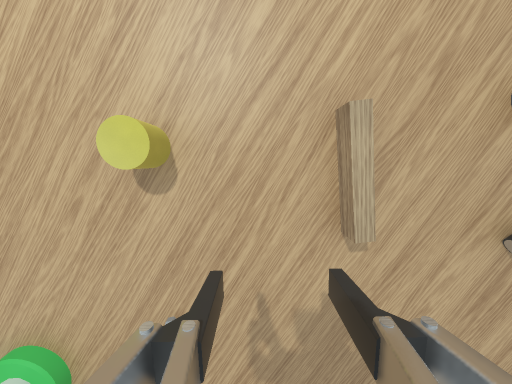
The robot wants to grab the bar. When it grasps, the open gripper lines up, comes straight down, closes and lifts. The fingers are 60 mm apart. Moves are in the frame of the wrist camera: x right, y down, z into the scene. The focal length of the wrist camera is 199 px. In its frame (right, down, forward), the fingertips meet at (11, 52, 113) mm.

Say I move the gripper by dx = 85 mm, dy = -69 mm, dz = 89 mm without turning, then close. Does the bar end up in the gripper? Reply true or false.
true

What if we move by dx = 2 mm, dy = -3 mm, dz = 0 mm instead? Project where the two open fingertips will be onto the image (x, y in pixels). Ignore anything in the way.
(226, 279) and (331, 277)

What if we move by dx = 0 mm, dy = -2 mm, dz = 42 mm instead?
(232, 257) and (308, 255)

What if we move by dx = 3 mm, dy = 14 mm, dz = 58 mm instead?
(238, 269) and (308, 268)
